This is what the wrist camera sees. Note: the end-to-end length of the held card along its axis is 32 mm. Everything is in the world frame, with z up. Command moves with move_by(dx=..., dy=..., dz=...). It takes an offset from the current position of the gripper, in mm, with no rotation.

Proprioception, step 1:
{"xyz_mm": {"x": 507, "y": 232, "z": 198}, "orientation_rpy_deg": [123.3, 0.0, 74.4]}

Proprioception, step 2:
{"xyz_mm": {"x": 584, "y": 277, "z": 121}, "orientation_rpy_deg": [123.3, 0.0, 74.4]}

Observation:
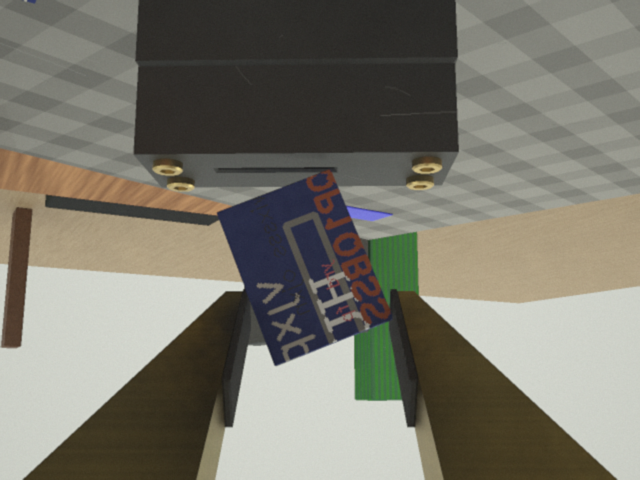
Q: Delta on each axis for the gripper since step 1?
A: {"x": 77, "y": 45, "z": -77}
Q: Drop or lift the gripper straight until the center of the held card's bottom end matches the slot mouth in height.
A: move_by(dx=0, dy=0, dz=-6)
